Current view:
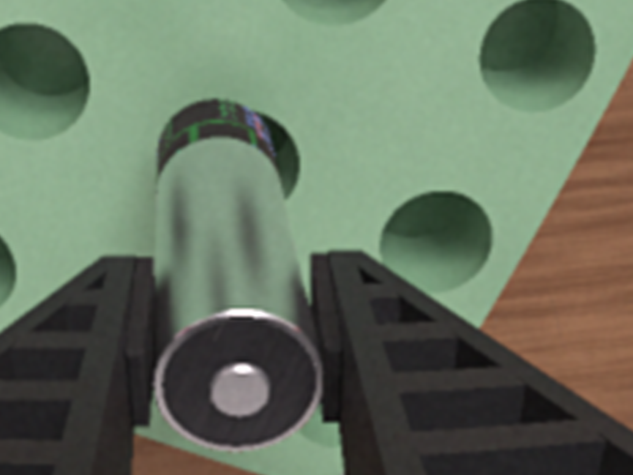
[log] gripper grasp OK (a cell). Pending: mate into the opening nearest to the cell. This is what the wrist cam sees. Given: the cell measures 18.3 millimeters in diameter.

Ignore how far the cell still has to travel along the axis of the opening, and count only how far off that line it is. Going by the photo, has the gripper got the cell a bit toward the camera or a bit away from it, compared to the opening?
A bit toward the camera, 4 mm.
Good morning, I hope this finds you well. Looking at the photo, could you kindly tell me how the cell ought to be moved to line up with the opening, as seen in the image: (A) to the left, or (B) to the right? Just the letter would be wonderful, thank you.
B
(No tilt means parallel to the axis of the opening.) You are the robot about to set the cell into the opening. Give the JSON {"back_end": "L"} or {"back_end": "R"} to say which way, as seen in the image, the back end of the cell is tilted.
{"back_end": "R"}
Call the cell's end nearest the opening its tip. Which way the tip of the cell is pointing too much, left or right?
It points too much to the left.
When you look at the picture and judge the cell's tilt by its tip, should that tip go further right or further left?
The tip should go further right.
